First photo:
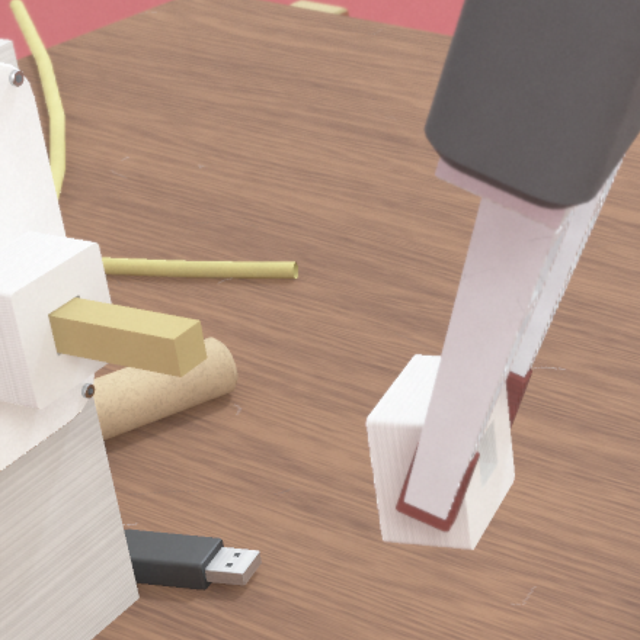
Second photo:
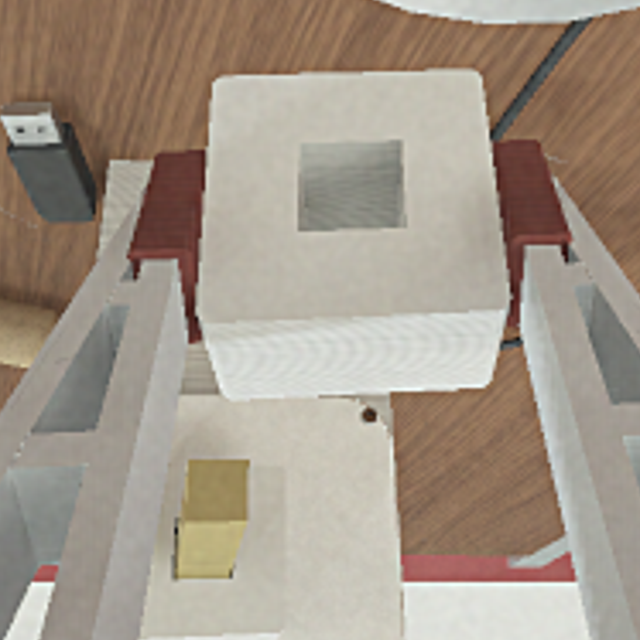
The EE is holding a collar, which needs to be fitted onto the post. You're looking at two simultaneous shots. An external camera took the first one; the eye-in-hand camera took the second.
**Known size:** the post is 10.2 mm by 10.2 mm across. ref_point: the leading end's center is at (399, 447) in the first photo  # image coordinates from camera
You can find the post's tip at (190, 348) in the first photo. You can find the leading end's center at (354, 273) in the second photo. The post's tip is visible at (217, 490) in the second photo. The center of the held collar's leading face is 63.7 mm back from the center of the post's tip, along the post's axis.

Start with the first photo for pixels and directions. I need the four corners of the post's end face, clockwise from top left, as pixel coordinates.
(173, 339), (200, 320), (207, 358), (181, 377)

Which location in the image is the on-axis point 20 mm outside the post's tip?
(261, 362)

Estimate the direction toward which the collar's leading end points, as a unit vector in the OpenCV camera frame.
[-0.98, -0.08, 0.18]

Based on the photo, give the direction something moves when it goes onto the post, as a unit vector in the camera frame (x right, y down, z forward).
[-0.92, -0.17, 0.34]

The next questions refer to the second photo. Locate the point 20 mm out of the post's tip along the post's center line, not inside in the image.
(227, 449)

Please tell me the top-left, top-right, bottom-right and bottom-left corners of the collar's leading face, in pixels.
(232, 173), (467, 165), (492, 388), (220, 401)

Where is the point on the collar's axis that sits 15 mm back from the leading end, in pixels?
(352, 211)

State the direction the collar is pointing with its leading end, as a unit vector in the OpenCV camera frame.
[-0.04, 0.60, 0.80]

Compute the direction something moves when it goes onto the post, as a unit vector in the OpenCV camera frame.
[-0.23, 0.60, 0.77]

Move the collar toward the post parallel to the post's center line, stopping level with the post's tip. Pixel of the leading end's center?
(289, 446)

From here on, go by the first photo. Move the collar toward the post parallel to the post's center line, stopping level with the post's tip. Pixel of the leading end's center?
(164, 399)

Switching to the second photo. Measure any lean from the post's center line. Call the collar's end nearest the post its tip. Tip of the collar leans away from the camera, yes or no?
Yes

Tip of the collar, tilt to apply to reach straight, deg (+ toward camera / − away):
3°

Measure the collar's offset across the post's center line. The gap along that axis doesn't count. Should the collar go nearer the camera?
Yes

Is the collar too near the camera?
No

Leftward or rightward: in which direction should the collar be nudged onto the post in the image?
Leftward

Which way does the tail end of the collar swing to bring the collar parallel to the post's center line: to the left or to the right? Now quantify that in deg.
10° right
